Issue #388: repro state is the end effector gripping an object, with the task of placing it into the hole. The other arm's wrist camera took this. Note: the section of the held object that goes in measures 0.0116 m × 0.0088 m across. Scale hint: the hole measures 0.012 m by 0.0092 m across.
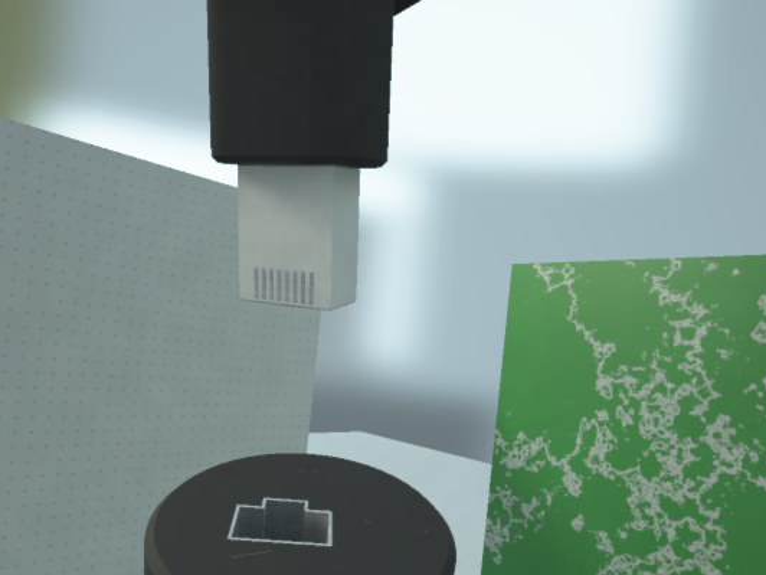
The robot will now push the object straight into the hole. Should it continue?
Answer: Not yet. Swing the object's back end 4° right and 3° towards the camera, pivoting on its tip. Turn it 27° counterclockwise, as seen from its back end. Then slide it straight in.
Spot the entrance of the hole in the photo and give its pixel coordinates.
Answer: (282, 524)
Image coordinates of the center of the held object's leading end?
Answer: (298, 301)
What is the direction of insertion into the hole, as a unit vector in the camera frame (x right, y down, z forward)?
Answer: [-0.09, 0.95, 0.28]
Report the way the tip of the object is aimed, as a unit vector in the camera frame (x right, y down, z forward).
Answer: [-0.03, 0.97, 0.25]
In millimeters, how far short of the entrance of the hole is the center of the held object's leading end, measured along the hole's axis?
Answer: 29.4 mm
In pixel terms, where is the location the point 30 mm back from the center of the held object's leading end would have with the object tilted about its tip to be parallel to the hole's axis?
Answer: (318, 10)
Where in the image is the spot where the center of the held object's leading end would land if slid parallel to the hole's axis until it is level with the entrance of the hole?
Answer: (282, 524)
